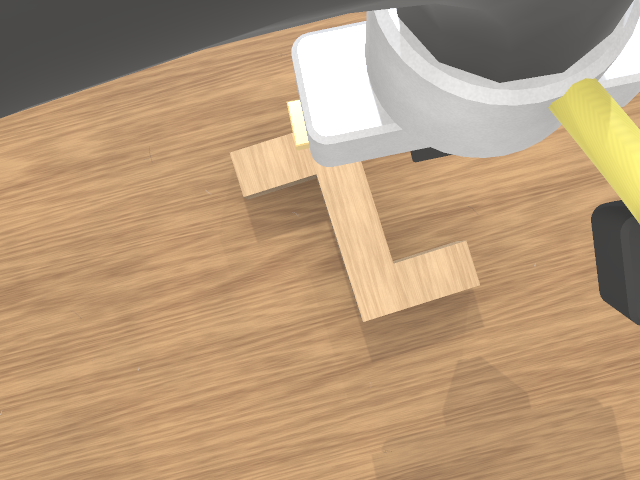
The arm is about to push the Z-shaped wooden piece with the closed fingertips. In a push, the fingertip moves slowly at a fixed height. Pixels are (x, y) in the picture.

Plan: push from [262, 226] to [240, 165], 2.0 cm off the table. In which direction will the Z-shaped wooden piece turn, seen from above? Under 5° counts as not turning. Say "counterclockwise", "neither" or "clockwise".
clockwise

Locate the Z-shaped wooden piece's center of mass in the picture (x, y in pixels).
[353, 219]
